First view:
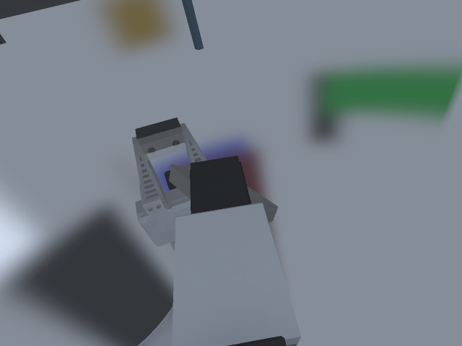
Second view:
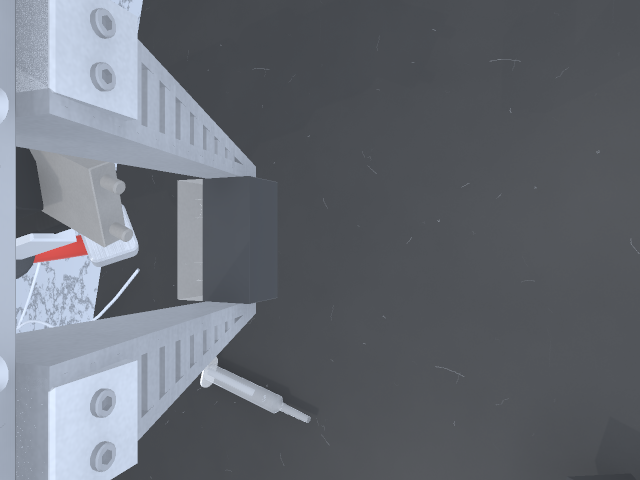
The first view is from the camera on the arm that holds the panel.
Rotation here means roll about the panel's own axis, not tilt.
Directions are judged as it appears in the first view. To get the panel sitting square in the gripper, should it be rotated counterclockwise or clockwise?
counterclockwise

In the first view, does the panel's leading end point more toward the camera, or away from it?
away

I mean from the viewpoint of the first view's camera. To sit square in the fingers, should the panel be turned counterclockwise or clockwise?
counterclockwise
